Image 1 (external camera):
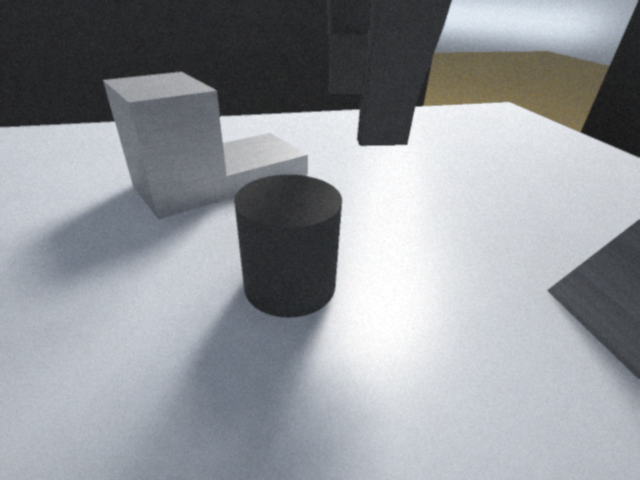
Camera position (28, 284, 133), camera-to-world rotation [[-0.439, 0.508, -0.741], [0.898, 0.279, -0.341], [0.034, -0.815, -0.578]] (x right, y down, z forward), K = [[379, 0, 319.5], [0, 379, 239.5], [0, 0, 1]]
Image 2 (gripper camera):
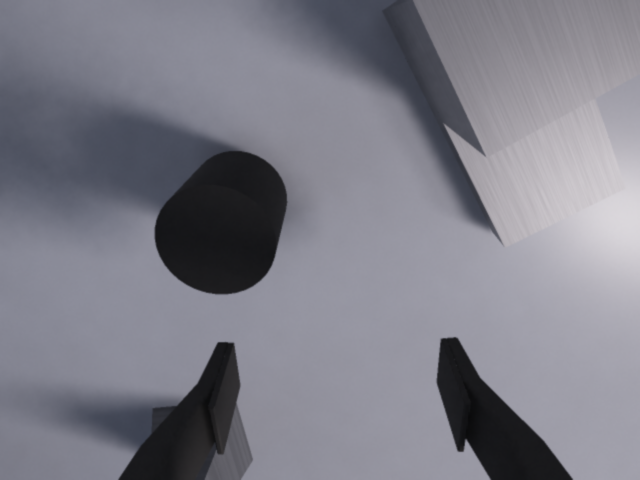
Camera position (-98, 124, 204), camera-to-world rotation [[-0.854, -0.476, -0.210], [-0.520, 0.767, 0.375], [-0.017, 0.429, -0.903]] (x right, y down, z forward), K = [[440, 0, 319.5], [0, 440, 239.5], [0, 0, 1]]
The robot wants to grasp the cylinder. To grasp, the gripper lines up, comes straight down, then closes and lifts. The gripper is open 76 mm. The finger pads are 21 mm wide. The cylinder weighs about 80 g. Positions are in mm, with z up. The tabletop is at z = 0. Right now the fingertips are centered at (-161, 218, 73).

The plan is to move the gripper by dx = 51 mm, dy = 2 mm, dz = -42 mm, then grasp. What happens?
It's held firmly, and lifts cleanly.
